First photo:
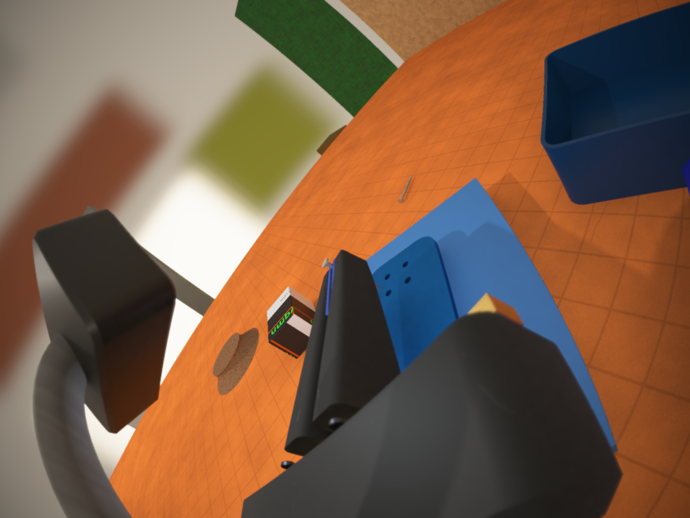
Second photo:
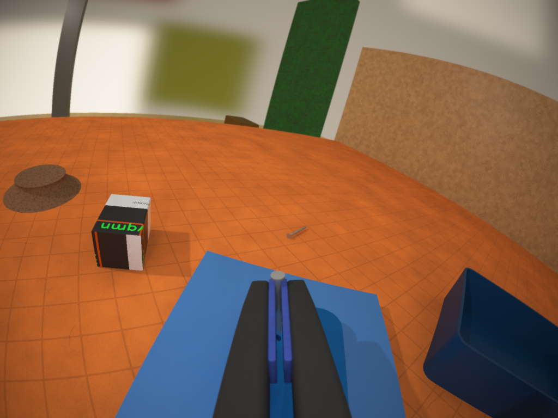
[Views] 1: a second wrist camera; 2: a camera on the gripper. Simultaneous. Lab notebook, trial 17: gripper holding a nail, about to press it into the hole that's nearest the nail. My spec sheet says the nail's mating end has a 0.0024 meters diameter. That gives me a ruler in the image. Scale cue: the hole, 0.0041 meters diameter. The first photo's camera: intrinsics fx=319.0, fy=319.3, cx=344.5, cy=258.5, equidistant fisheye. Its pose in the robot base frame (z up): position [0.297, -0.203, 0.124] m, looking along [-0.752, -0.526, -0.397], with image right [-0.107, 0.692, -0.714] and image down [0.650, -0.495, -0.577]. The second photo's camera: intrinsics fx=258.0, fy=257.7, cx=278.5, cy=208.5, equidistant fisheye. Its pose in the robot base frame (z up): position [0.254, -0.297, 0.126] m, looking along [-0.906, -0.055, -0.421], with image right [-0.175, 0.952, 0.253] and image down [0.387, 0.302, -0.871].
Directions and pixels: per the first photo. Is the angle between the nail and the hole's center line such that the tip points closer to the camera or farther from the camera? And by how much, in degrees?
Closer, 8 deg

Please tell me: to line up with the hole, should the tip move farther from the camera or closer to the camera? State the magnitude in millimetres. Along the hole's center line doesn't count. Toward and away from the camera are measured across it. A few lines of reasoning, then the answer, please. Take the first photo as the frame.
The first photo: tip at (383, 289), hole at (388, 292)
The second photo: tip at (279, 334), hole at (276, 338)
Let g be the gap along the axis, d the offset away from the first photo's camera, and s the offset downward in the first photo
s ≈ 0.4 mm
In the first photo it looks 3.4 mm out along the axis: 0.84 g + 0.55 d = 3.4
In the second photo it looks 0.3 mm across the axis (right is positive): -0.69 d - 0.73 s = 0.3
Solving: g = 4.6 mm, d = -0.9 mm
Final answer: Farther, 0.9 mm

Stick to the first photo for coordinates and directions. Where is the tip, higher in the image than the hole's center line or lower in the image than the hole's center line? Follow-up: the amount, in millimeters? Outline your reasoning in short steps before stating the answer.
Tip at (383, 289), hole at (388, 292)
Gap along the axis ≈ 4.6 mm
Pushed straight in, it lands at (388, 294)
Its miss has a component of 0.7 px down in the image
Scale that way ≈ 1.86 px/mm
Offset = 0.7 / 1.86 = 0.4 mm
Final answer: Lower, 0.4 mm

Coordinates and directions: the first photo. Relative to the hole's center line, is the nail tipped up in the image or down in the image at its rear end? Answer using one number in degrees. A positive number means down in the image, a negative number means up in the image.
13
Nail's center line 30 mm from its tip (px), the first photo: (332, 266)
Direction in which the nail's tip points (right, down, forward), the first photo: [0.88, 0.41, 0.25]
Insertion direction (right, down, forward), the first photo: [0.71, 0.58, 0.40]
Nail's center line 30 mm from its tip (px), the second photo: (278, 284)
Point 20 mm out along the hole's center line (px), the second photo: (288, 311)
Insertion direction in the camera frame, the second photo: [-0.25, 0.87, 0.42]
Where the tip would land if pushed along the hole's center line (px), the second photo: (276, 339)
